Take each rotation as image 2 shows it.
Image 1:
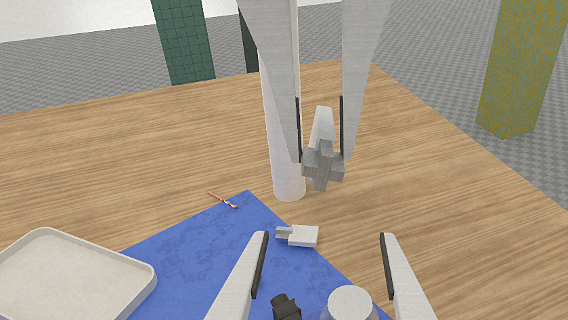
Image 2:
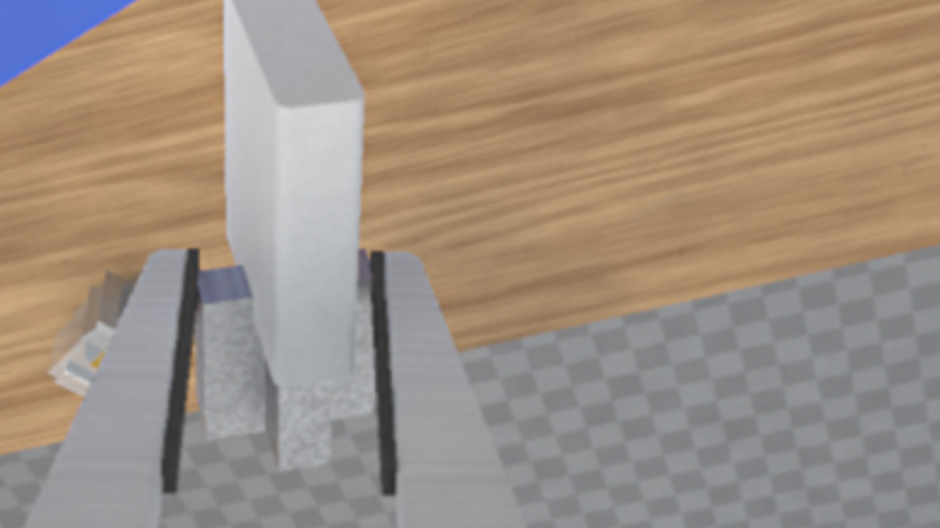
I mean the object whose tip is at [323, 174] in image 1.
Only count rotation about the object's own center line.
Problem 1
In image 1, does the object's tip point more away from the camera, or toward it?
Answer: Toward
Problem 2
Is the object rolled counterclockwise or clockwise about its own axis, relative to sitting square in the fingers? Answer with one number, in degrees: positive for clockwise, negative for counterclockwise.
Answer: -14
